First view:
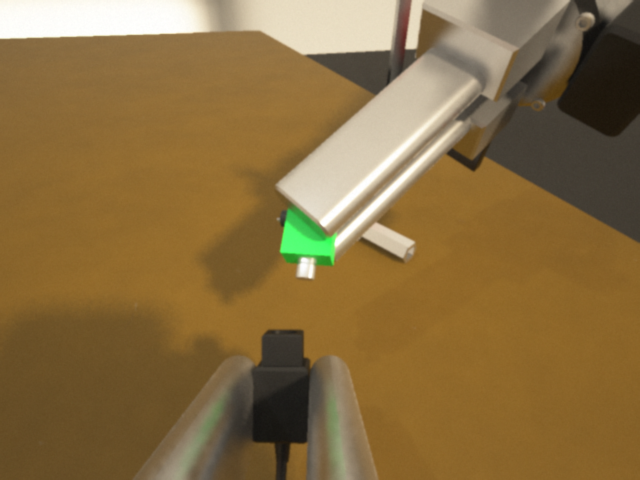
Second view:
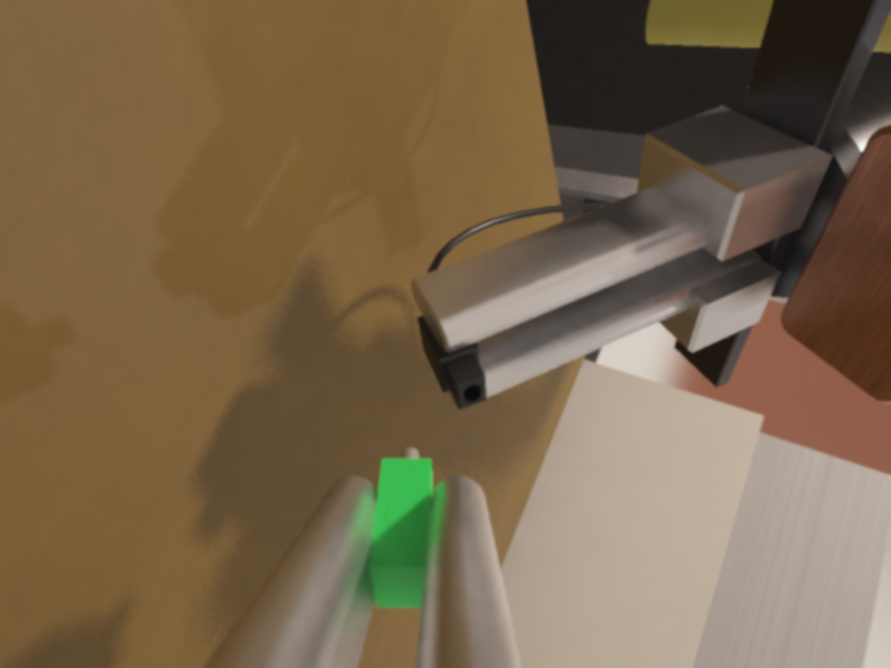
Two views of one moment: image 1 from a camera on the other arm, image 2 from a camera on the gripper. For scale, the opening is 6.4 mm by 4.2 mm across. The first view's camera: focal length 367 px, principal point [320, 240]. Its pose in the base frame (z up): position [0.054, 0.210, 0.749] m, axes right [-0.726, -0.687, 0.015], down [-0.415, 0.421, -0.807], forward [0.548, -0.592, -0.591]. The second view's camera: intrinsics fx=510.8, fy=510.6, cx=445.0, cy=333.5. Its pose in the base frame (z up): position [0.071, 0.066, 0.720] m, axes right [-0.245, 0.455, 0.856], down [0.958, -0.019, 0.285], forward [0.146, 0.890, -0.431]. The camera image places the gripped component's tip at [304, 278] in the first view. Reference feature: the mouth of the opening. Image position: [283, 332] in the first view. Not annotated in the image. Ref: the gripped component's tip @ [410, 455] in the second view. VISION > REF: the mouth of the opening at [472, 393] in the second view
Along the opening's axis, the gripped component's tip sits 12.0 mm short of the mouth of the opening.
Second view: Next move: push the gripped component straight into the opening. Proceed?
No. Tilt the gripped component's tail end 18.5° right and 9.1° away from the camera, pivoting on its tip. Roll it 6.7° counterclockwise, as seen from its tail end. Shift the gripped component 1.75 cm right and 0.61 cm away from the camera. Then push it straight in.
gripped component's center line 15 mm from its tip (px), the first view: [311, 232]
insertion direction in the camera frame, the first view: [0.00, 1.00, -0.06]
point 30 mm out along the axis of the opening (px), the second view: [531, 509]
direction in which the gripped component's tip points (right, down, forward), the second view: [0.01, -0.64, 0.77]
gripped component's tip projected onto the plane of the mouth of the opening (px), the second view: [394, 411]
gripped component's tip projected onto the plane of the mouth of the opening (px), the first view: [304, 320]
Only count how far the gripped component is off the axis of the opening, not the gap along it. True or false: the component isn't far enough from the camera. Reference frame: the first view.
False
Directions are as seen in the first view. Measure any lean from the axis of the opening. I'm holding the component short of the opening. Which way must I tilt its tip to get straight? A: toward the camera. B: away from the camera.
B
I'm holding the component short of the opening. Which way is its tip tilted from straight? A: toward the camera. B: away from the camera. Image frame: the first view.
A
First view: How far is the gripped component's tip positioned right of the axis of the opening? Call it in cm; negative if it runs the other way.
0.54
